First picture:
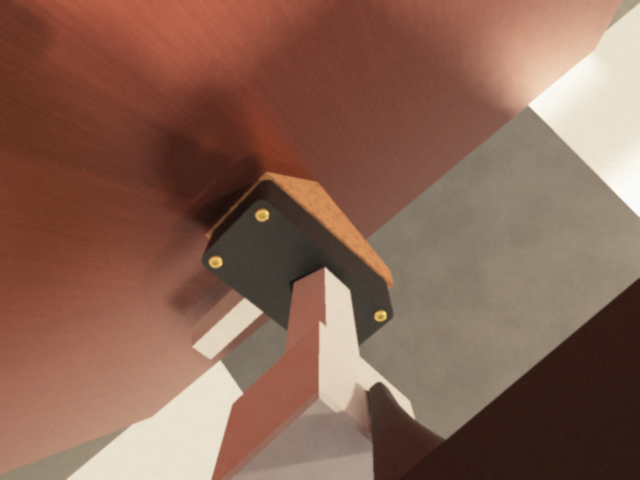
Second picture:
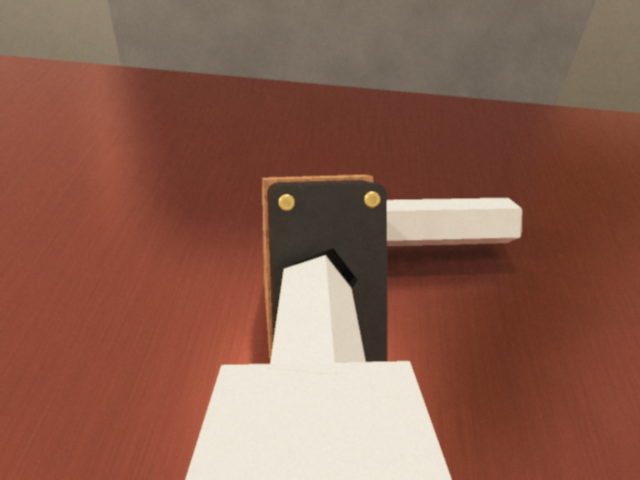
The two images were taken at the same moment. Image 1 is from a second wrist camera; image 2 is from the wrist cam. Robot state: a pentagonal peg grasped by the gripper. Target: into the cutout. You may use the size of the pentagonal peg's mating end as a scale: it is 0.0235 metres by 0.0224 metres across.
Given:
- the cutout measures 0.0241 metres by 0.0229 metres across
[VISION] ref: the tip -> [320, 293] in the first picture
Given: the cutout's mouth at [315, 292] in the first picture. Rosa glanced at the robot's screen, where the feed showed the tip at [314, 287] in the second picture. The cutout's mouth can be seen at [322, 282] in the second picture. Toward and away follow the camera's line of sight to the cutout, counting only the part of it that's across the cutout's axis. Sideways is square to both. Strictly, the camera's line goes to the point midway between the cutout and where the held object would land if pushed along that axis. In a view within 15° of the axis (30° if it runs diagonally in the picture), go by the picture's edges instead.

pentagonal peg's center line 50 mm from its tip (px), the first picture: [320, 348]
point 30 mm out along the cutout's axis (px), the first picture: [314, 333]
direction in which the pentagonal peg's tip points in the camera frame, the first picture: [0.00, -0.27, 0.96]
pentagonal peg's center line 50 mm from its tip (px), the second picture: [315, 361]
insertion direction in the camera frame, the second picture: [-0.14, -0.16, 0.98]
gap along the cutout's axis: 5.6 mm
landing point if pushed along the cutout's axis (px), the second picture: [312, 283]
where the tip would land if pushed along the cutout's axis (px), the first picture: [320, 287]

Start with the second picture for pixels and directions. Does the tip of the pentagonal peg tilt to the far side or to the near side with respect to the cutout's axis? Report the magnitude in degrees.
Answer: near side, 3.0°

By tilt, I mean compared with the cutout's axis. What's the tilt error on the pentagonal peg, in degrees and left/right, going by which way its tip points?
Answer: 9.5° right

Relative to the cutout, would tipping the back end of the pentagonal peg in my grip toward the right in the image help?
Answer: Yes

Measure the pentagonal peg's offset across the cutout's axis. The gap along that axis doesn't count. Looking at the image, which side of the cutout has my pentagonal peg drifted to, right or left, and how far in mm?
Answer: Left, 3.4 mm

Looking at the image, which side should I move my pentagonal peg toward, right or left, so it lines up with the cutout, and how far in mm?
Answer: Right, 3.4 mm

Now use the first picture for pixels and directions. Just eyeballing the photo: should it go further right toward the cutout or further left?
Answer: It should go further left.
